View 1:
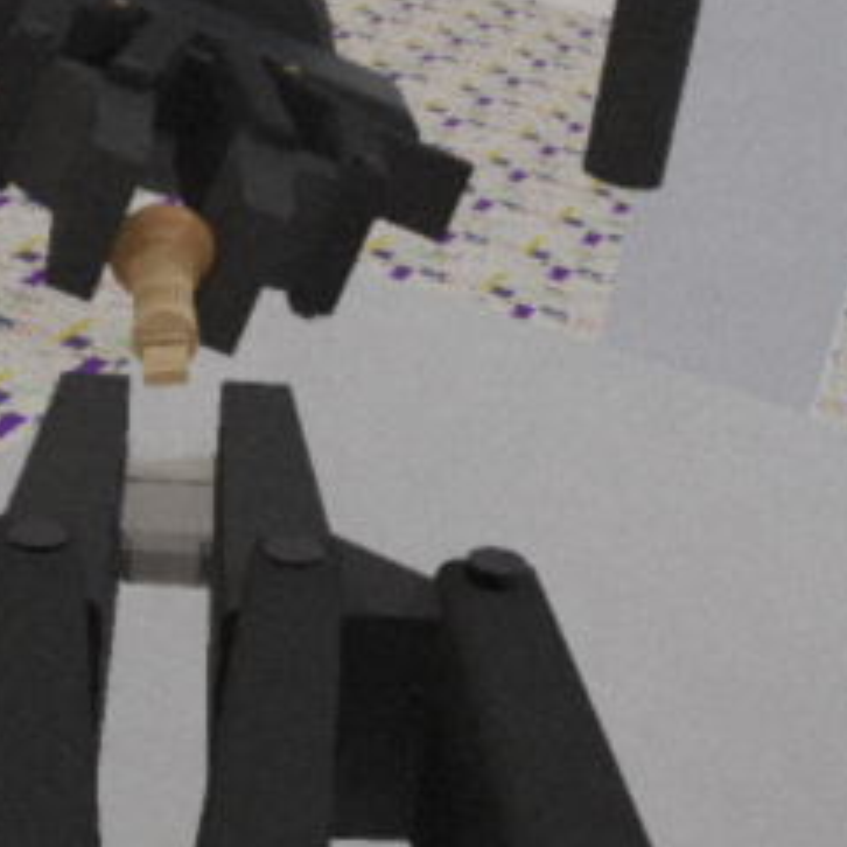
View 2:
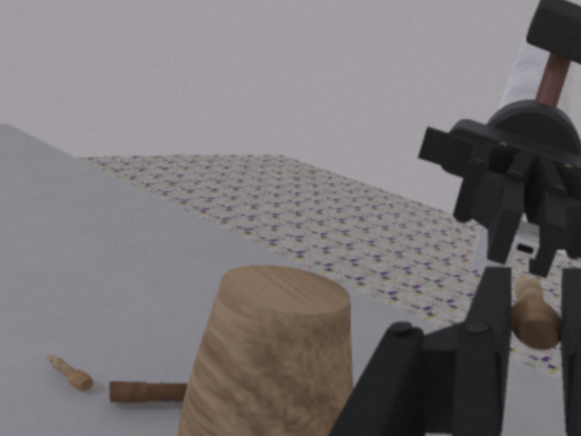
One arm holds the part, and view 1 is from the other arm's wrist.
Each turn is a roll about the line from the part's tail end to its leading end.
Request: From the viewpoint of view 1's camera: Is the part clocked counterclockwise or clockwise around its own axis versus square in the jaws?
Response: Counterclockwise
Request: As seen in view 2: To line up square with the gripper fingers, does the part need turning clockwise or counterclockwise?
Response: Counterclockwise
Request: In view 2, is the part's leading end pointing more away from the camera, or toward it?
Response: Away
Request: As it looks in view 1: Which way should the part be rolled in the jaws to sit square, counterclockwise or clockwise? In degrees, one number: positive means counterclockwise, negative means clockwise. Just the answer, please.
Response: -26
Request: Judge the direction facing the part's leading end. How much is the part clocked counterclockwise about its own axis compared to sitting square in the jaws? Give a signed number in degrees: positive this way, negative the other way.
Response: 26
